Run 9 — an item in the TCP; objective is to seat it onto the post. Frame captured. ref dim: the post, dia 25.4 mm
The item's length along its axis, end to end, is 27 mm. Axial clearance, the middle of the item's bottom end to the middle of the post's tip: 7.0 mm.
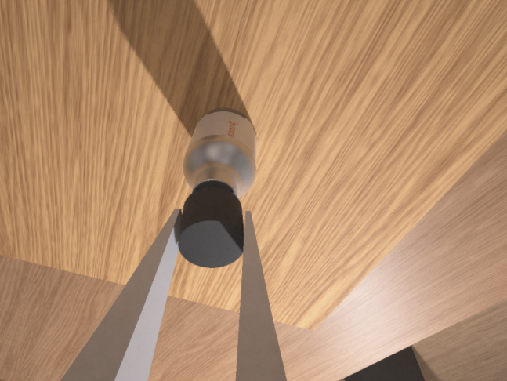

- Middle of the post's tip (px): [214, 198]
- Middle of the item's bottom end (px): [213, 210]
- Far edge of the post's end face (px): [211, 215]
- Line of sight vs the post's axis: 37.0°
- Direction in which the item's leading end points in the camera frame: [-0.07, -0.63, 0.77]
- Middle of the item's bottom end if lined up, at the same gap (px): [212, 206]
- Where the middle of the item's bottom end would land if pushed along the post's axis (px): [214, 202]
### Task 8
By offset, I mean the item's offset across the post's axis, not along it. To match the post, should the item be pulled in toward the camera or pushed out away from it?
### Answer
Pulled in
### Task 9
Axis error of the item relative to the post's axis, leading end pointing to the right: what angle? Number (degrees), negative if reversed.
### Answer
-5.5
